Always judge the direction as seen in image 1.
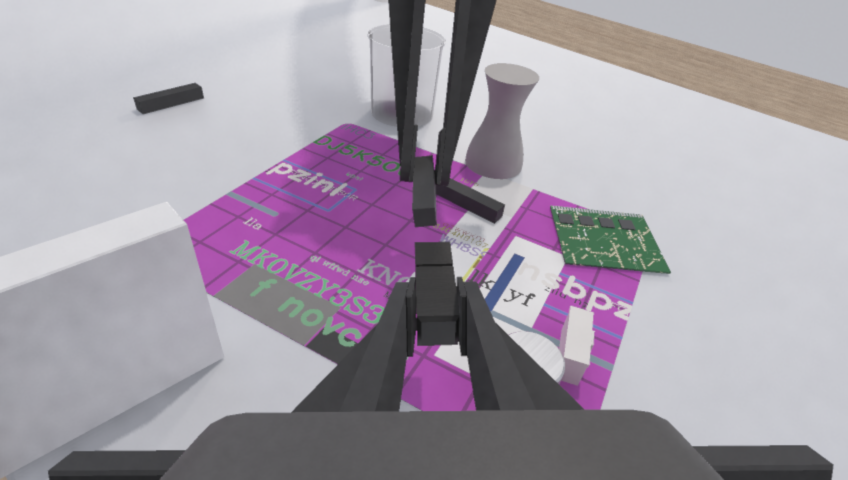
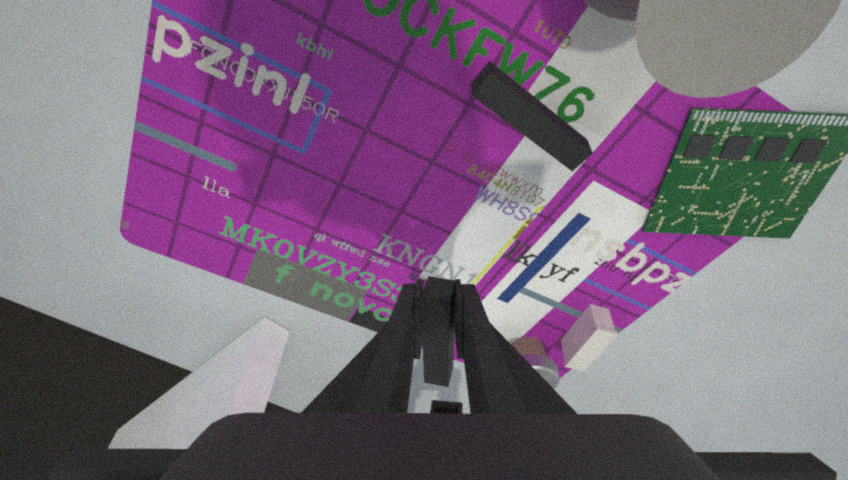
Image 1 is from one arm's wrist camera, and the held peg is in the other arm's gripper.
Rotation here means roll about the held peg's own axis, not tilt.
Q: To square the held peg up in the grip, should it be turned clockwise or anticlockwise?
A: clockwise
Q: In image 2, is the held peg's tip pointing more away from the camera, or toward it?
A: away
